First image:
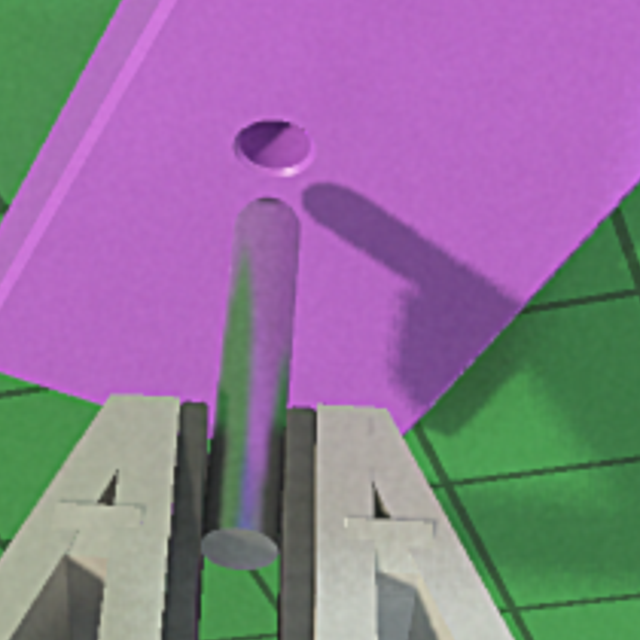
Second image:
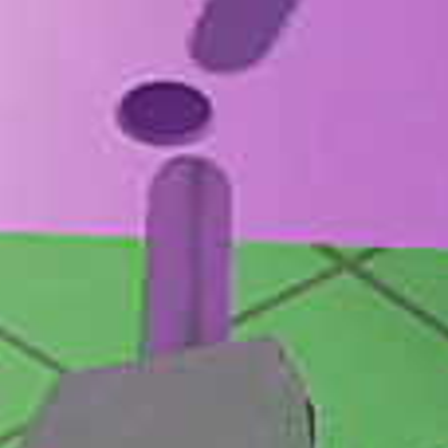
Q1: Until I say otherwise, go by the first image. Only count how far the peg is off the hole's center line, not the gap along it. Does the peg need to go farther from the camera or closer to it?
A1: Closer to the camera, by 1.7 mm.
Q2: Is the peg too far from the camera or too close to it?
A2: Too far from the camera, by 1.7 mm.
